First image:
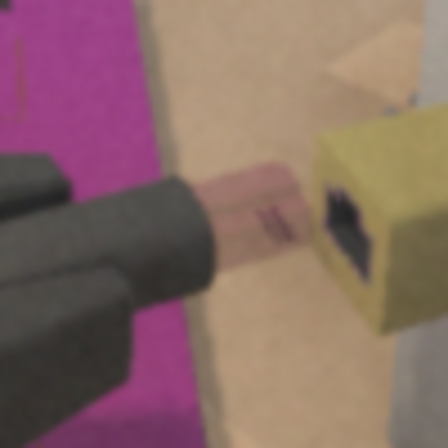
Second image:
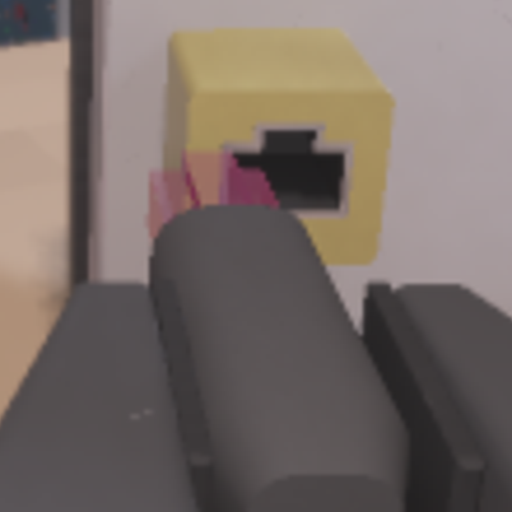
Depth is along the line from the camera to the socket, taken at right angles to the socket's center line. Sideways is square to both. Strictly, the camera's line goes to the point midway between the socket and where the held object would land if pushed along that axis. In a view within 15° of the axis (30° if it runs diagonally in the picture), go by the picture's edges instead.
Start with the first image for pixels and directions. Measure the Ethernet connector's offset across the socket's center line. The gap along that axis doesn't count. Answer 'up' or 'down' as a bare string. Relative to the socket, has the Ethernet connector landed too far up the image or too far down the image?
up
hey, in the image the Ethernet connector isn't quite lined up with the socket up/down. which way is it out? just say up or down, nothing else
up
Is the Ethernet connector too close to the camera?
No.
